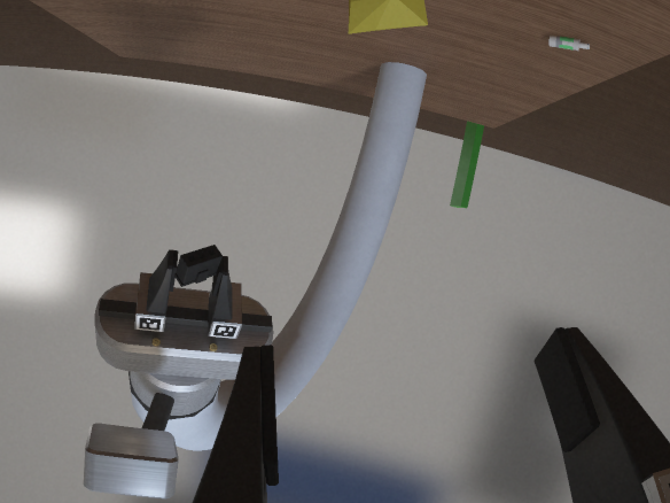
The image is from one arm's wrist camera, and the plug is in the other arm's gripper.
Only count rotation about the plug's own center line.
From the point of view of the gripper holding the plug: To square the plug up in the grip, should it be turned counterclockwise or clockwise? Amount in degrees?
Counterclockwise, 31.9°
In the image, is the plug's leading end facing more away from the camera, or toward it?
Toward
